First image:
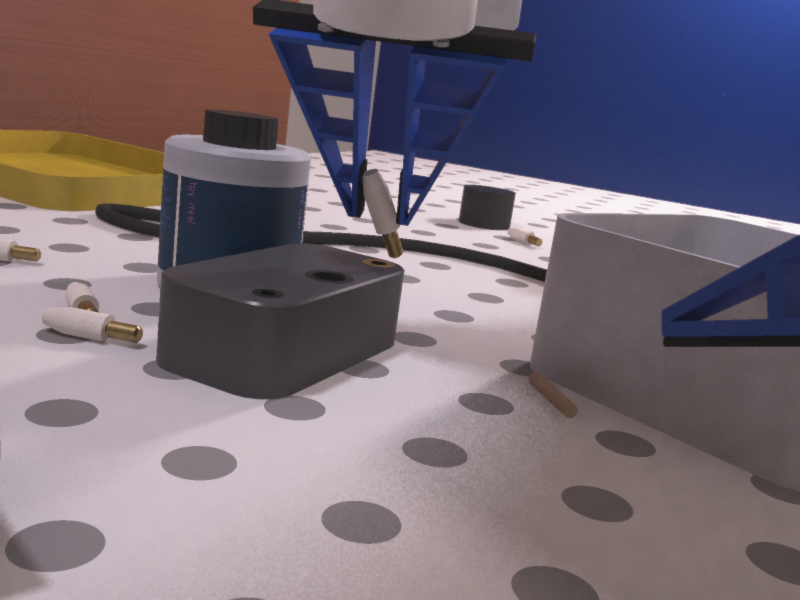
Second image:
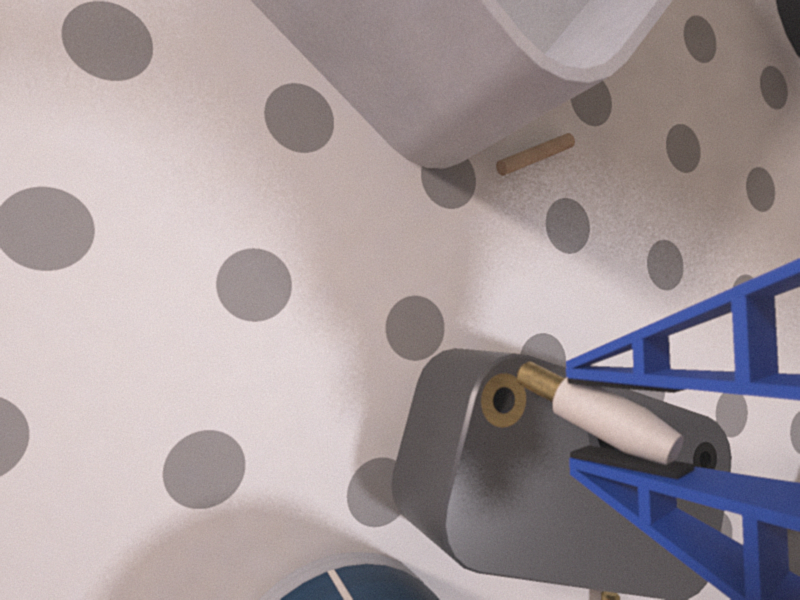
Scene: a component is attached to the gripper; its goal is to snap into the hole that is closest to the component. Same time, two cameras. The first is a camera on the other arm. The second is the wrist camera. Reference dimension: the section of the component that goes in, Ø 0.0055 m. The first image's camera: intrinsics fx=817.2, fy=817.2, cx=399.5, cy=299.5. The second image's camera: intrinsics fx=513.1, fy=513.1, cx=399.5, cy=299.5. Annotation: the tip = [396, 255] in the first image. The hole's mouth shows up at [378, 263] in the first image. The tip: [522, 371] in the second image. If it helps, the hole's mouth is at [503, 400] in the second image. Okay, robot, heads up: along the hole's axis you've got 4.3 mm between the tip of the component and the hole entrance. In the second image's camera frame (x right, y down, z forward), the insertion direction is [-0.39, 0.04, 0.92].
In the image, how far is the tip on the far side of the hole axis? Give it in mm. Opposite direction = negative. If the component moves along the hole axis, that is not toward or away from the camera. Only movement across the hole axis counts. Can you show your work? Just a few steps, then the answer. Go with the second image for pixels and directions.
The second image: tip at [522, 371], hole at [503, 400]
The first image: tip at [396, 255], hole at [378, 263]
Let g be the gap along the axis, d the offset away from the second image's camera, and s the offset downward in the second image
s ≈ -6.8 mm
In the second image it looks 2.7 mm out along the axis: 0.58 g + 0.82 d + 0.04 s = 2.7
In the first image it looks 3.5 mm out along the axis: 0.98 g - 0.2 d + 0.08 s = 3.5
Solving: g = 4.3 mm, d = 0.6 mm
=> 0.6
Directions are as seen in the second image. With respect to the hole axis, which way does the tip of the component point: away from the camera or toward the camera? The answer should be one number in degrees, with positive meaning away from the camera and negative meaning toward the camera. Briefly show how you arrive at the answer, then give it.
If it were straight, the component would be seen about 37° from end-on
It's seen about 60° from end-on
Its back end leans 60 - 37 = 23° away from the camera, so its tip points toward the camera
=> -23
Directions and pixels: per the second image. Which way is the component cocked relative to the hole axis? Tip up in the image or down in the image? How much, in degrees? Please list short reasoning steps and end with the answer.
Tip at [522, 371]
30 mm back along its center line: [659, 442]
If it were straight, that would be at [635, 387]
The difference has a component of 50.6 px down in the image
At about 5.99 px/mm, that's 50.6 / 5.99 = 8.4 mm
Its back end leans asin(8.4 / 30) = 16° that way, so its tip points up in the image
=> 16 degrees up
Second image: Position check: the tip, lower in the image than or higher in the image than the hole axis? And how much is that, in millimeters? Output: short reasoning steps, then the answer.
Tip at [522, 371], hole at [503, 400]
Gap along the axis ≈ 4.3 mm
Pushed straight in, it lands at [510, 370]
Its miss has a component of 30.7 px up in the image
Scale that way ≈ 4.52 px/mm
Offset = 30.7 / 4.52 = 6.8 mm
=> 6.8 mm higher
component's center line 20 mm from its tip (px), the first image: [380, 205]
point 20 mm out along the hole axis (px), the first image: [385, 208]
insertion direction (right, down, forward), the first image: [-0.13, 0.96, 0.26]
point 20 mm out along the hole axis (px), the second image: [566, 414]
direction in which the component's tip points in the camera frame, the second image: [-0.63, -0.31, 0.71]
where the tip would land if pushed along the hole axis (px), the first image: [395, 267]
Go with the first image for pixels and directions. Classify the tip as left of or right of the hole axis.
right
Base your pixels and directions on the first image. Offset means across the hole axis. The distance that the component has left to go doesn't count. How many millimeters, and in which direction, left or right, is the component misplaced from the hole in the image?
6.1 mm, right
